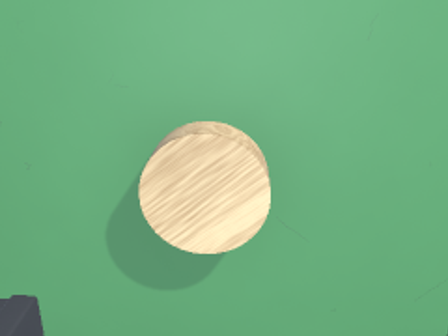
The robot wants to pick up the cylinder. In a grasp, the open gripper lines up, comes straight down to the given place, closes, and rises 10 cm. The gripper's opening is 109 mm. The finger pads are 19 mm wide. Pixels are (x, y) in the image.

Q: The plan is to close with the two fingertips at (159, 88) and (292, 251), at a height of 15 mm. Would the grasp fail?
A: No.
